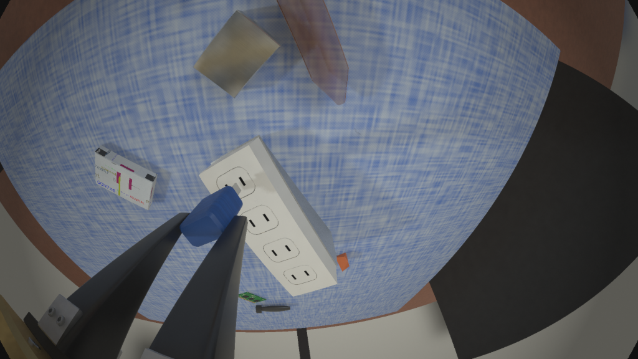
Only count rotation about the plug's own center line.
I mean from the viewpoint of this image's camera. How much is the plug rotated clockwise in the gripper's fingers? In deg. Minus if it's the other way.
-26

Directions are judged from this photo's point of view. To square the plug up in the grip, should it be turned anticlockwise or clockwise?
clockwise

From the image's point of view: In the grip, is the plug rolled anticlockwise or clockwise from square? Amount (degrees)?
anticlockwise, 26 degrees
